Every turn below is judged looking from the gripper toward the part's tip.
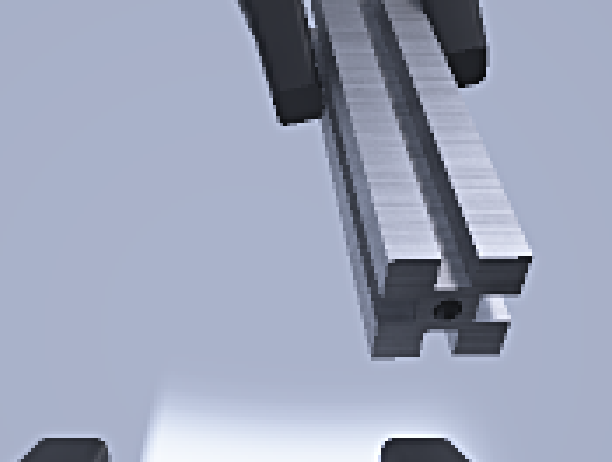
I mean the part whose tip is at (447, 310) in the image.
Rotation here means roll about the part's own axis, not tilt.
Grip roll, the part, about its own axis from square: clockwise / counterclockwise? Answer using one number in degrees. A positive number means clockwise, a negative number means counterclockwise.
-13

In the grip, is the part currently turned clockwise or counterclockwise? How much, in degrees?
counterclockwise, 13°
